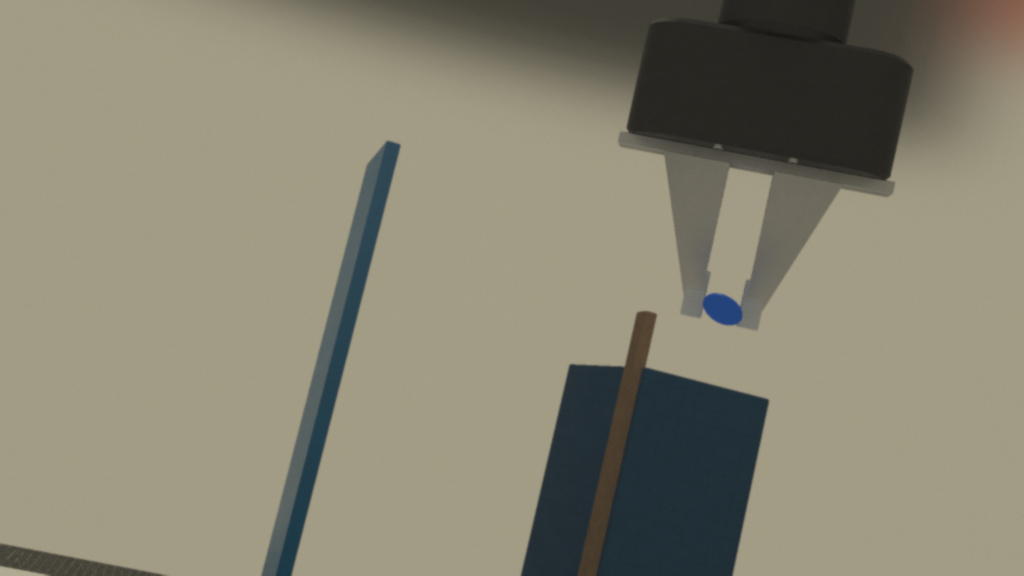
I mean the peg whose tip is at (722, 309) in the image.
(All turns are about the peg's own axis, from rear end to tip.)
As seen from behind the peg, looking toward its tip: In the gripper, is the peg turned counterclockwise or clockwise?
counterclockwise
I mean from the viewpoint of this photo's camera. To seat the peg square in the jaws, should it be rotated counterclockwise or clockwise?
counterclockwise
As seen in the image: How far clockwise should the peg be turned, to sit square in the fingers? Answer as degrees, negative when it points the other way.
-19.0
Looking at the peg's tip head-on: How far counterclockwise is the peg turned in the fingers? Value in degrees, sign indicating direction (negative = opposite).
-19.0
